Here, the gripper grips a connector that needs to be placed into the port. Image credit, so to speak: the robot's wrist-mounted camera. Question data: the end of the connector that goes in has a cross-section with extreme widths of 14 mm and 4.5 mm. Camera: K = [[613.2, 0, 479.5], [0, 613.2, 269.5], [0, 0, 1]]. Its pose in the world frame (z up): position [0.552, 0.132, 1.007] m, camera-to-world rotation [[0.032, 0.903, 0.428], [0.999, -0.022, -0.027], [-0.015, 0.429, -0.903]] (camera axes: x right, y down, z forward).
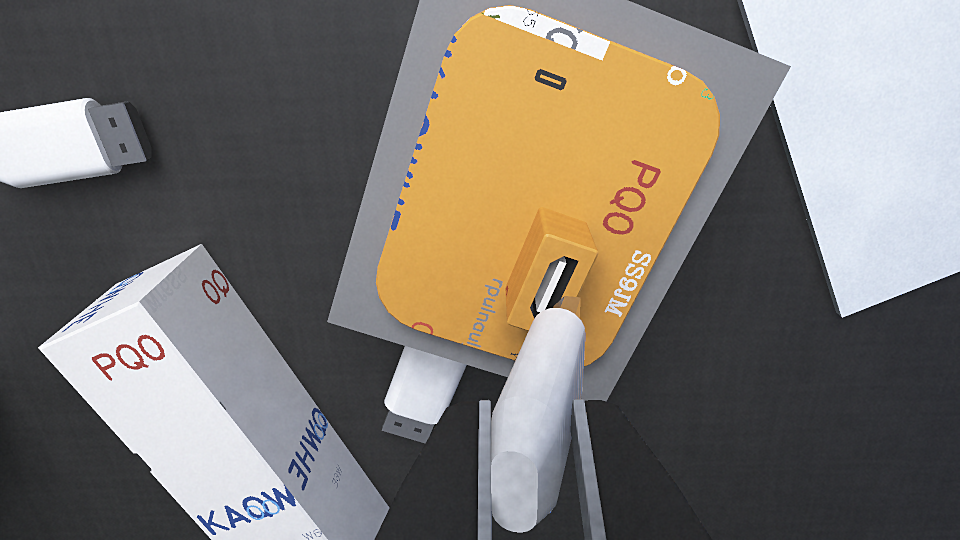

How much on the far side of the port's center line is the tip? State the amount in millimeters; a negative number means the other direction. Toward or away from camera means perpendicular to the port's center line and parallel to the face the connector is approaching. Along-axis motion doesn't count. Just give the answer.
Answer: +3.5

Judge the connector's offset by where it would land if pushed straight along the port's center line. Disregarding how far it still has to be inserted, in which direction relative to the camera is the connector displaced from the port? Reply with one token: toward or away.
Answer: away

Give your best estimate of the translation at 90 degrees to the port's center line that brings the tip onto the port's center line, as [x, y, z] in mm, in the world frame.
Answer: [-3.2, -1.6, 0.0]

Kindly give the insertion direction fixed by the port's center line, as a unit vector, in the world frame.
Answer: [0.00, 0.00, -1.00]

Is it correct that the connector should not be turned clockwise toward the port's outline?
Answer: No

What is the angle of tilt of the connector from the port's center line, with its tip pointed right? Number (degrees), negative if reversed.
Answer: +14

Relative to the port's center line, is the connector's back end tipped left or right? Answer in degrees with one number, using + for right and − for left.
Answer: -14

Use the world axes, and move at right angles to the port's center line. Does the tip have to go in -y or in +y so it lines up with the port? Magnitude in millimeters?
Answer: -y, 1.6 mm

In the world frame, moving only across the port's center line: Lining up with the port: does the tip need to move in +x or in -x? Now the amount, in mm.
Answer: -x, 3.2 mm

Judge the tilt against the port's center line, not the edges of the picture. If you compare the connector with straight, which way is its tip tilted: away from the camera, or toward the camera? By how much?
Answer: Away from the camera, 6 degrees

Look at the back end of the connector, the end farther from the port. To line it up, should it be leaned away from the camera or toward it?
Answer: Away

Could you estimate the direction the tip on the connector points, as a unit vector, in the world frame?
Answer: [0.06, 0.26, -0.96]

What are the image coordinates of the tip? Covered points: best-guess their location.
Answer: (566, 332)

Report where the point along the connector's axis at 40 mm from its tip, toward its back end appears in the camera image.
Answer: (514, 490)

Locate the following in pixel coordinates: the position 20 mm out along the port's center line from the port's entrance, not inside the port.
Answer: (563, 348)

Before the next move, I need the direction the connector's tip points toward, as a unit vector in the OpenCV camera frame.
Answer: [0.27, -0.37, 0.89]

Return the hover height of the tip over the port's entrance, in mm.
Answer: 10.0 mm

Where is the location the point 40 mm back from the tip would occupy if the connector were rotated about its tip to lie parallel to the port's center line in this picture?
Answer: (605, 513)

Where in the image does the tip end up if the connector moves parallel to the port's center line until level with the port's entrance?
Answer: (560, 304)
